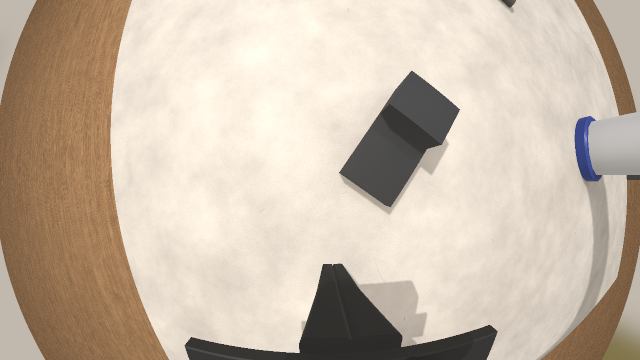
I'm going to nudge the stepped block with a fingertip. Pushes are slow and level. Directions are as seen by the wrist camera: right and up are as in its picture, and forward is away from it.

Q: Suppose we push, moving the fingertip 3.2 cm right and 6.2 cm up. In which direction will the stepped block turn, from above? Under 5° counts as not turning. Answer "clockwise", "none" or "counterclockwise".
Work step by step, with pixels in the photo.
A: The push goes from (332, 269) to (380, 179).
In the photo, it goes mostly up.
The center of mass is at (404, 131).
The push's line passes through the center of mass.
Pushing up, through the center of mass, slides it with almost no turn.
Answer: none

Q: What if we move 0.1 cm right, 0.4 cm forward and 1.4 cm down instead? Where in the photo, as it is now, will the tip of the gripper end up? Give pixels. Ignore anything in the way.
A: (333, 284)

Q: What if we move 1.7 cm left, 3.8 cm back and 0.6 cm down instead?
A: (305, 304)
